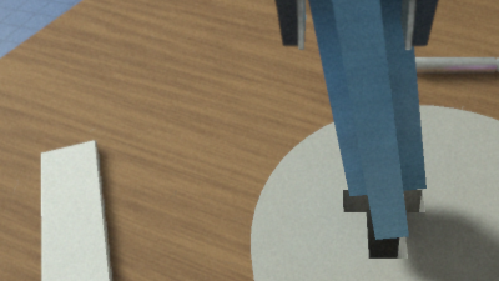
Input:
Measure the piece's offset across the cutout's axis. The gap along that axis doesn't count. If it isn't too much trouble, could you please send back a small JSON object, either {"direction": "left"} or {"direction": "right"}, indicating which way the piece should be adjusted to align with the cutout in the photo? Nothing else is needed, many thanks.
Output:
{"direction": "left"}
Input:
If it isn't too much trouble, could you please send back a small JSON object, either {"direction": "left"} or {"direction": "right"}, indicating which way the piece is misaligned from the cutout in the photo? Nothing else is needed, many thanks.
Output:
{"direction": "right"}
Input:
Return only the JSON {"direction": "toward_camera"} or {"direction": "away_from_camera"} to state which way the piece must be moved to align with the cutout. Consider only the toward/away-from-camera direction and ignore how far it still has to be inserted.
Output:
{"direction": "toward_camera"}
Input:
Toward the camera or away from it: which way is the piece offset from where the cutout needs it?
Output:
Away
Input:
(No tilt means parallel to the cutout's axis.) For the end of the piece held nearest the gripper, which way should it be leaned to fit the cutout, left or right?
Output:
right
